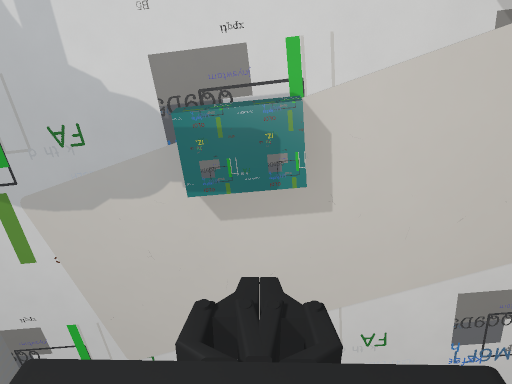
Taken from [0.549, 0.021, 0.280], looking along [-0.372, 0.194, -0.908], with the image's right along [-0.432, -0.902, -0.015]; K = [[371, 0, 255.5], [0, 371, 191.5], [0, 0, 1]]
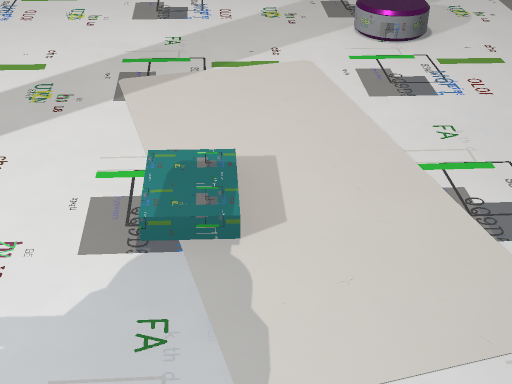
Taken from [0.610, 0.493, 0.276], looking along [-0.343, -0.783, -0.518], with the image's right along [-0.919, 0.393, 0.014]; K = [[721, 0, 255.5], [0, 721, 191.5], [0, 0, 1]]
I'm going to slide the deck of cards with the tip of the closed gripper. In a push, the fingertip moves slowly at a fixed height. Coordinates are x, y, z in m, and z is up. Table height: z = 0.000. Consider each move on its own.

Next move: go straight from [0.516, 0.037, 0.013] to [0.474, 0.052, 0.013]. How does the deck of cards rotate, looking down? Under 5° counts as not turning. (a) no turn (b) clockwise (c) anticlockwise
b

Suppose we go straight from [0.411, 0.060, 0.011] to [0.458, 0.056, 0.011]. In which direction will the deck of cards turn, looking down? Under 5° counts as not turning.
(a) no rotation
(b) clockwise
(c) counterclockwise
c

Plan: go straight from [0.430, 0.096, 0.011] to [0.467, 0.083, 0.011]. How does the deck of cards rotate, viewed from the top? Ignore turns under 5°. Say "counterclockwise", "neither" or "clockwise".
clockwise
